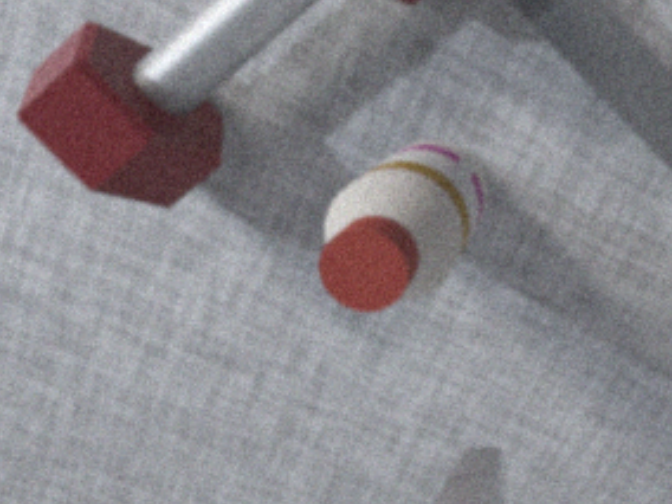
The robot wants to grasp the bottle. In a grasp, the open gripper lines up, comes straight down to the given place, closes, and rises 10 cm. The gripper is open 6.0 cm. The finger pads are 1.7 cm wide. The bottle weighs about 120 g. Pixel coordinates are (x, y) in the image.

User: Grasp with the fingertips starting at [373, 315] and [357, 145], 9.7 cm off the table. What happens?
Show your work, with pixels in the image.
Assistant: Way in: clear.
The fingers overlap it by 2.2 cm from their tips.
Width at the pads: 3.1 cm
Once gripped, the pads press on it about 15° from head-on.
Weight: about 120 g
Center of mass: [411, 218], 0.5 cm horizontally from the middle of where it's gripped
The pads can hold that.
Answer: It's held firmly, and lifts cleanly.
